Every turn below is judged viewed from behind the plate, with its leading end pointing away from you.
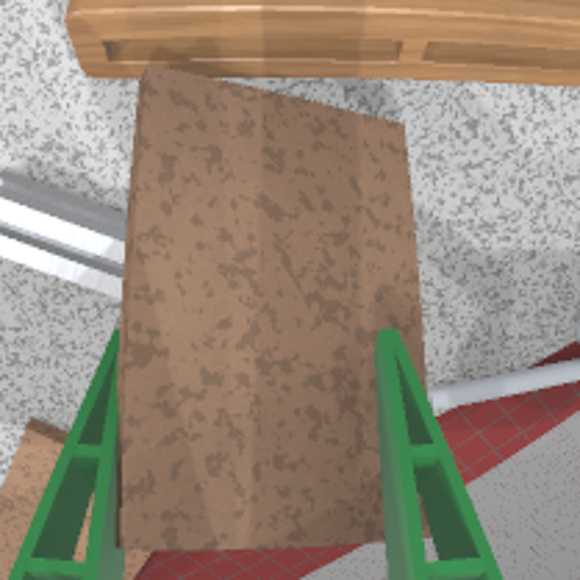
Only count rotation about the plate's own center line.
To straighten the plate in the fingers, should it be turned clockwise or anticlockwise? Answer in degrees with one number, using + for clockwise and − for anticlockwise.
-23
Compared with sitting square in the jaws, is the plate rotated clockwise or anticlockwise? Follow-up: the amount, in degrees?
23° clockwise
